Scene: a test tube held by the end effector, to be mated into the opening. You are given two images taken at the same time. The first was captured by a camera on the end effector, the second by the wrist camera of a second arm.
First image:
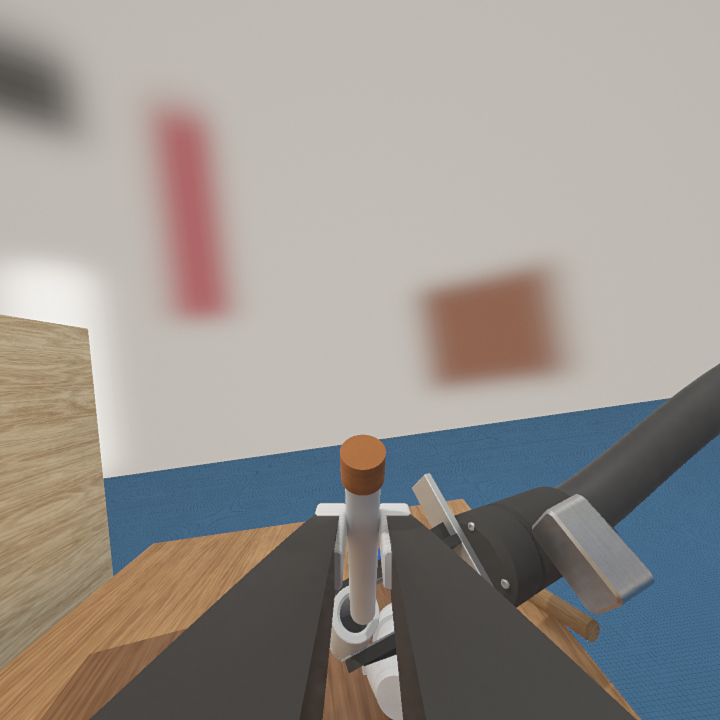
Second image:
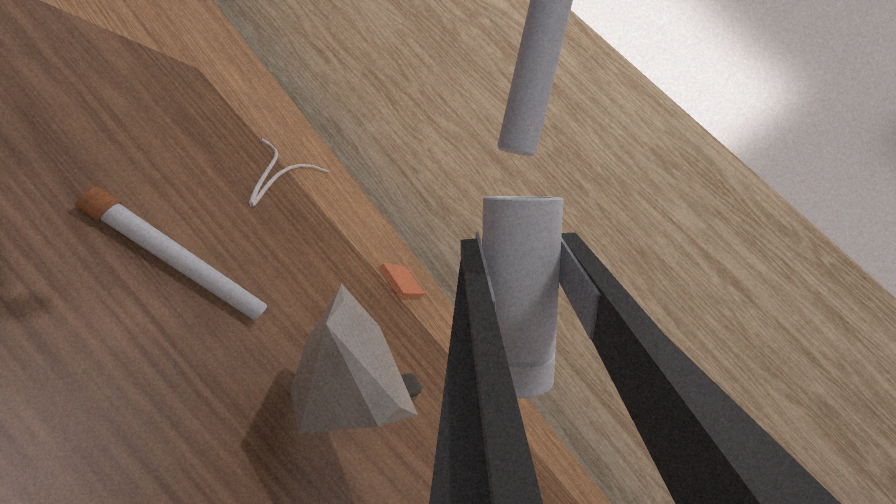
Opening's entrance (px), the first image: (355, 612)
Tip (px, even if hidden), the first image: (362, 610)
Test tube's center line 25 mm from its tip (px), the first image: (362, 582)
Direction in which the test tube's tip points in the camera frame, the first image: [0.00, 0.85, 0.53]
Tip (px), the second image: (516, 151)
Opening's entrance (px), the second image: (522, 197)
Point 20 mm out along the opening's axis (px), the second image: (524, 125)
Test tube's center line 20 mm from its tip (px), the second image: (533, 78)
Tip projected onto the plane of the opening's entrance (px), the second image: (514, 197)
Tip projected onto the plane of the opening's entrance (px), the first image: (360, 617)
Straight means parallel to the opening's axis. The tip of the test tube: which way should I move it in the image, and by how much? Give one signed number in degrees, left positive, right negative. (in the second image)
-11°
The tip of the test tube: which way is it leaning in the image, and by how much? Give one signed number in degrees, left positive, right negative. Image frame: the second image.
11°
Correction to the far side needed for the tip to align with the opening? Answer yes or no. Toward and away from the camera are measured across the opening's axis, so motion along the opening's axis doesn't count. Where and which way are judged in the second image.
Yes
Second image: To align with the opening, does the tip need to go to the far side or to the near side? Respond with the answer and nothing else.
Far side
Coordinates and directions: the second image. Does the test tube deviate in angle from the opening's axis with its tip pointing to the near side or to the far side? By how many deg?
3° to the near side
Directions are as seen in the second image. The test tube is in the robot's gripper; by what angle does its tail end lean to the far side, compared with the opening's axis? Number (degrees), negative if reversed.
3
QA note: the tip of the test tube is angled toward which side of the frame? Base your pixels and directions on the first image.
Right
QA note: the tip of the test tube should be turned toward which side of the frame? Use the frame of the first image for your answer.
Left
